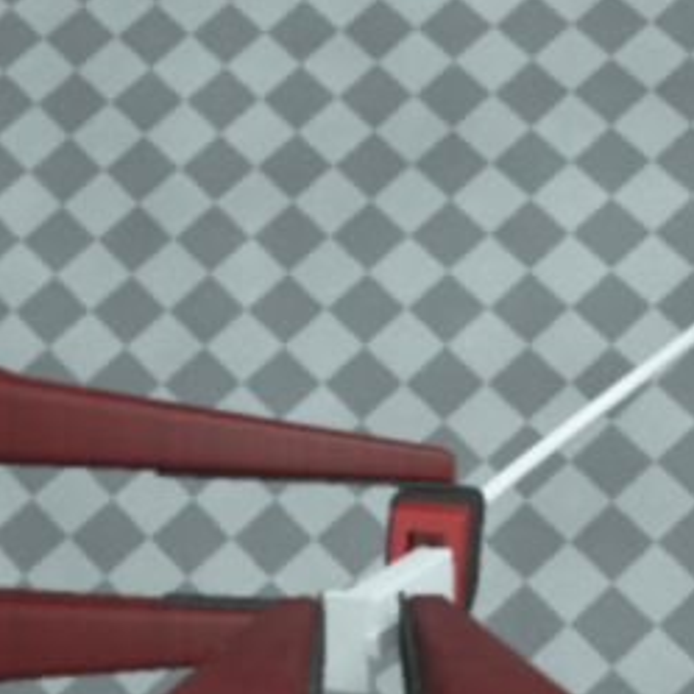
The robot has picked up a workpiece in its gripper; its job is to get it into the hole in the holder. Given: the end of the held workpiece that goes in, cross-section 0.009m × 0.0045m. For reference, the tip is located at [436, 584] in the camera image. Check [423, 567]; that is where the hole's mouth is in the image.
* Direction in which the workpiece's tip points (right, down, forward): [0.42, -0.26, 0.87]
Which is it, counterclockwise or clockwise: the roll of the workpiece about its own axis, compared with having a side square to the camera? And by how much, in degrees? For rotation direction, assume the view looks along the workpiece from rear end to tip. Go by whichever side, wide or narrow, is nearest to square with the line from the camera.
Clockwise, 35°
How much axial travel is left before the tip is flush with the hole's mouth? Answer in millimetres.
Hard to tell when looking along the axis: roughly 6 to 27 mm. A side view would help.
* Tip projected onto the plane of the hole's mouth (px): [442, 571]
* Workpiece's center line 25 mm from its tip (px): [348, 642]
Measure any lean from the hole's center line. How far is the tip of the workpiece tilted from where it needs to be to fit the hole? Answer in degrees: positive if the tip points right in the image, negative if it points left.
+17°
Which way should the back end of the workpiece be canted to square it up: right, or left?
It should be canted right.
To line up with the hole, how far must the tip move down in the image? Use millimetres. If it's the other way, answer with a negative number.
-0.5
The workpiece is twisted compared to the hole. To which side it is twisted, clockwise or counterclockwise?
Counterclockwise
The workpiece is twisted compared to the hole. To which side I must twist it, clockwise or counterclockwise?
Clockwise
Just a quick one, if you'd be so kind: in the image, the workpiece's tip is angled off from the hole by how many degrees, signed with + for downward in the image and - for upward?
-6°
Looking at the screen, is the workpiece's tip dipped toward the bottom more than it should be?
No
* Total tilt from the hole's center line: 18°
